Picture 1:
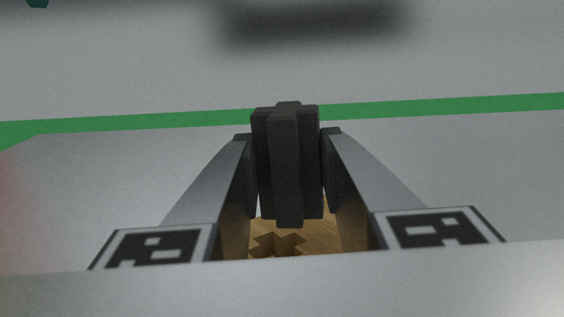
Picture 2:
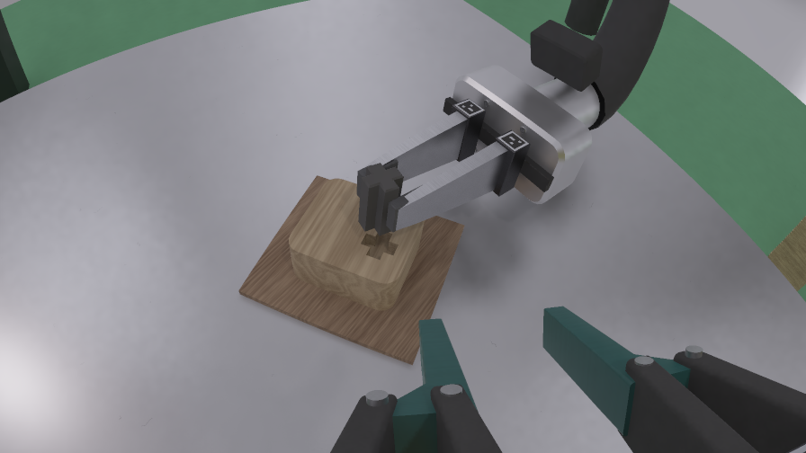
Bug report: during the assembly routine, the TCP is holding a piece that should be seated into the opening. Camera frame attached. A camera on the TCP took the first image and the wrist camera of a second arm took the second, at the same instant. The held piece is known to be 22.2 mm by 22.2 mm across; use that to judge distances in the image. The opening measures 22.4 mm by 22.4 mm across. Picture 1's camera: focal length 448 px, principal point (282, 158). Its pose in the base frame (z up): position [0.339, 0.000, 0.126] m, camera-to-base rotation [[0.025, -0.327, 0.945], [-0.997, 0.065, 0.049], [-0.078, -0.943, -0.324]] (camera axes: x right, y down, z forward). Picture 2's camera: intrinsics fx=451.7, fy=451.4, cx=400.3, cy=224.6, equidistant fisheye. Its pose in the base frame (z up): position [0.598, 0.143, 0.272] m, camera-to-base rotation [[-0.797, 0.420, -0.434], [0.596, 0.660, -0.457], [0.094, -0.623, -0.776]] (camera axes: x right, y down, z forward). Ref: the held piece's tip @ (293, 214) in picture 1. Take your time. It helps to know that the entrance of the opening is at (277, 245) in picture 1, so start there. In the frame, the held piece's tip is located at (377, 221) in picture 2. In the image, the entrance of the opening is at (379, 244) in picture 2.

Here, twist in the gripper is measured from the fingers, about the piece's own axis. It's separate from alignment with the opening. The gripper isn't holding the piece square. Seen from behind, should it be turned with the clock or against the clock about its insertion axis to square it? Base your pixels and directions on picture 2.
It should be turned against the clock.

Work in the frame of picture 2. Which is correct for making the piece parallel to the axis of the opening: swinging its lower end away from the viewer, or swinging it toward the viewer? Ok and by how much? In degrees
away, 0.6°

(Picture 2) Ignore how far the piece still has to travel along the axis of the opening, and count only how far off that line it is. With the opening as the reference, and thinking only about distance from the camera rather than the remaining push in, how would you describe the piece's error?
Further from the camera than the target

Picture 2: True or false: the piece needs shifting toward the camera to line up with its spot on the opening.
True

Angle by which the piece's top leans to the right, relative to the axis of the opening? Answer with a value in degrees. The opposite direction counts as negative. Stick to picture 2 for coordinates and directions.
1.3
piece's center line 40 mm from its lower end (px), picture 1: (284, 108)
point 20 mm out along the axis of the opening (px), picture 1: (272, 197)
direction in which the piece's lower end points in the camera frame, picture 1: [0.08, 0.93, 0.35]
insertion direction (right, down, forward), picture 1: [0.08, 0.94, 0.32]
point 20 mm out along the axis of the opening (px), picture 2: (381, 224)
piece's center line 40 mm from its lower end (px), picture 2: (382, 176)
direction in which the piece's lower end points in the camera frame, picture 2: [-0.12, 0.63, 0.77]
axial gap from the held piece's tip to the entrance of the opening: 14 mm
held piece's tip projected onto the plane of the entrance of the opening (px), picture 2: (376, 235)
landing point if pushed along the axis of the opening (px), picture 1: (296, 248)
